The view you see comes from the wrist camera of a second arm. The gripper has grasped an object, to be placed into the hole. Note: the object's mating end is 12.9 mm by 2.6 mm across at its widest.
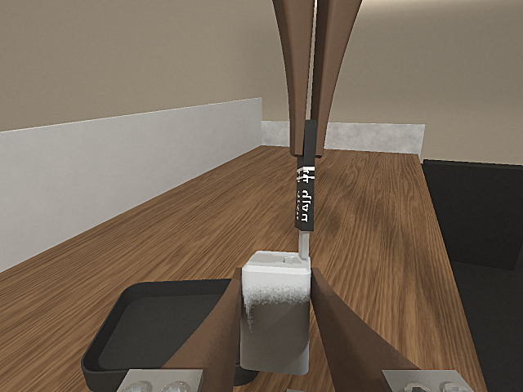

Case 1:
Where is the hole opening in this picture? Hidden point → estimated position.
[288, 260]
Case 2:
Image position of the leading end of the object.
[302, 255]
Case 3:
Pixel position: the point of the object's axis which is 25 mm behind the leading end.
[304, 204]
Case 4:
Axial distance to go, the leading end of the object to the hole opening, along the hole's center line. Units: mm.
2 mm
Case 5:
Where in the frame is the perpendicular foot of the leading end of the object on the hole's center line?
[288, 255]
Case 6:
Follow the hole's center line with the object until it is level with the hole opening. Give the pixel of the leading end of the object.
[302, 260]
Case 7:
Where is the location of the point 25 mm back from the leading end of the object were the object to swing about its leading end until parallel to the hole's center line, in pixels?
[304, 204]
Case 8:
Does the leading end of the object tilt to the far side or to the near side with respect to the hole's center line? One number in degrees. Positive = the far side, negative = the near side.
-1
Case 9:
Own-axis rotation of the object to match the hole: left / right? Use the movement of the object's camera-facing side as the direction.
Left
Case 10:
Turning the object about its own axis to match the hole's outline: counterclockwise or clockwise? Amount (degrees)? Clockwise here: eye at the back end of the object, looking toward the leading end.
12 deg clockwise
